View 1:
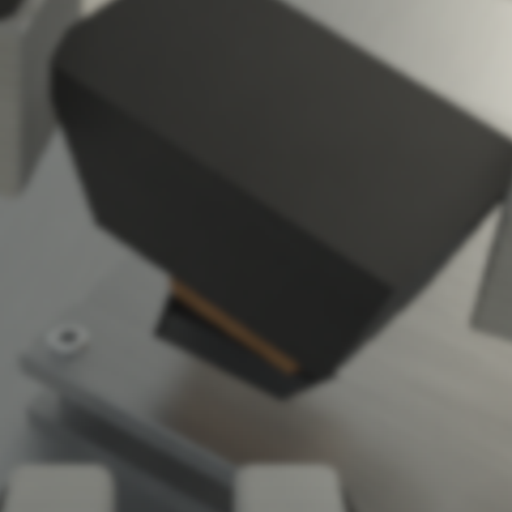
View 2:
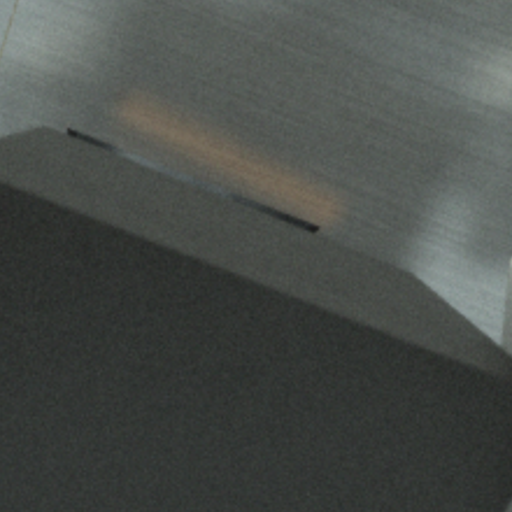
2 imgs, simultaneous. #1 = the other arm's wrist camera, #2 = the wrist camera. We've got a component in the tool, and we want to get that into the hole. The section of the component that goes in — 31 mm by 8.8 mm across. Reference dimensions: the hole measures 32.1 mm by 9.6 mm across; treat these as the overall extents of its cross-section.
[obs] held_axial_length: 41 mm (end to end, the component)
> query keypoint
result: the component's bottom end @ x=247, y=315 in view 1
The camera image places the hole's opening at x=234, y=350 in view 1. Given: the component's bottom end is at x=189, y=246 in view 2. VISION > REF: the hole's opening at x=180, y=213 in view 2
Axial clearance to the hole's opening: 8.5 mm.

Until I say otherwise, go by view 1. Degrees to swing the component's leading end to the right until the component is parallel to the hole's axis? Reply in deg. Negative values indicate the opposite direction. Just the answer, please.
6

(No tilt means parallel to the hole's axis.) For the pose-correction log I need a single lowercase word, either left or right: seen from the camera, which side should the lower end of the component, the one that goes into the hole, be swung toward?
right

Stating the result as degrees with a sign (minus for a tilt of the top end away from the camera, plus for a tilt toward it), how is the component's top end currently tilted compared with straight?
+5°

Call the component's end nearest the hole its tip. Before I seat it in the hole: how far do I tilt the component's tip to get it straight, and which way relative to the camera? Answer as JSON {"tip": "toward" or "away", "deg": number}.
{"tip": "toward", "deg": 5}

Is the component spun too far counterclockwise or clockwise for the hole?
Clockwise

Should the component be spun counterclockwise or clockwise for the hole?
Counterclockwise

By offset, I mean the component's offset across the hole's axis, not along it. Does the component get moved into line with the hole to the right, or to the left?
left

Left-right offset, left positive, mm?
-1.9 mm

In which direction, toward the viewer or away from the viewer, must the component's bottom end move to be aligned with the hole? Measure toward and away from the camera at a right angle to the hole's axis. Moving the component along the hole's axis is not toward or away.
away

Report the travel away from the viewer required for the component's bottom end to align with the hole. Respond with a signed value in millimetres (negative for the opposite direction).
1.4

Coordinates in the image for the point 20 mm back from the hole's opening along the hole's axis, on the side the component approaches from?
x=234, y=249

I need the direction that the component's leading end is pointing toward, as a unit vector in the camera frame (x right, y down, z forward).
[-0.08, 0.59, 0.81]

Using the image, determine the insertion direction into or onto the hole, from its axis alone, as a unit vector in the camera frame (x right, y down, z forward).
[0.03, 0.66, 0.75]

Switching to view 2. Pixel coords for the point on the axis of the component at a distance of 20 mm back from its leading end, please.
x=189, y=327

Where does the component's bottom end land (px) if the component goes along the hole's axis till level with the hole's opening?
x=198, y=220

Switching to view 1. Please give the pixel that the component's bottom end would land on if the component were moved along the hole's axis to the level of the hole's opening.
x=246, y=356

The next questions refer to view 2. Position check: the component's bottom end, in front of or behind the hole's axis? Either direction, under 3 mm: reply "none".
none
